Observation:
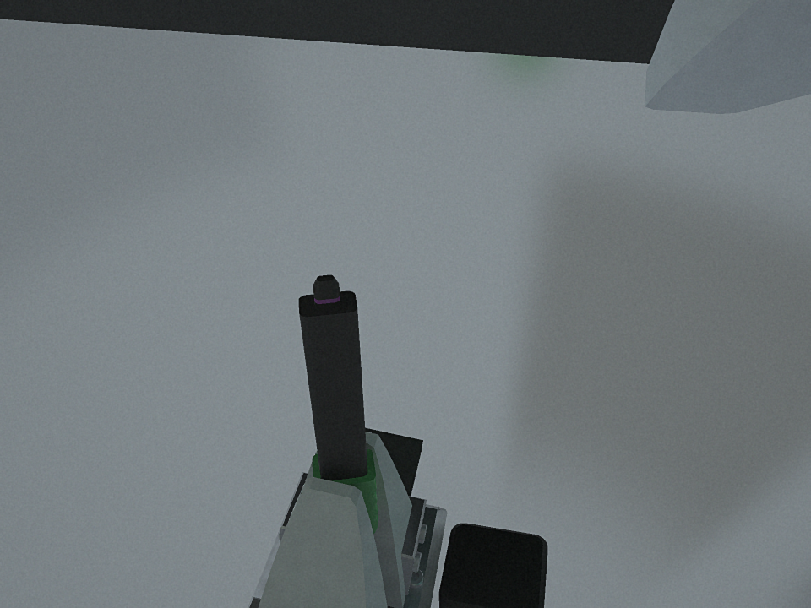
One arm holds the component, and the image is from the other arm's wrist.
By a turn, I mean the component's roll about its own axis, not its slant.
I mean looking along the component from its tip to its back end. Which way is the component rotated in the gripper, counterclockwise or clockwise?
Counterclockwise

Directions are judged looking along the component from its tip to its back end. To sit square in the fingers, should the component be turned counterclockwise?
No

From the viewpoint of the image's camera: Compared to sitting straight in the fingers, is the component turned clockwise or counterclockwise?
Counterclockwise
